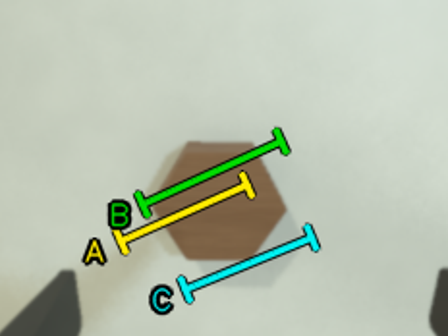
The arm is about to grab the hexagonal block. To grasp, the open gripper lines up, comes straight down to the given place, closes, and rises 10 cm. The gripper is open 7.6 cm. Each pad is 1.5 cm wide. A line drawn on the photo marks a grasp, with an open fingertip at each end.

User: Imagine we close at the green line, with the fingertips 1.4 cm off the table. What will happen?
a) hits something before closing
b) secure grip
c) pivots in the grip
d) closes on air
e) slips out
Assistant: b
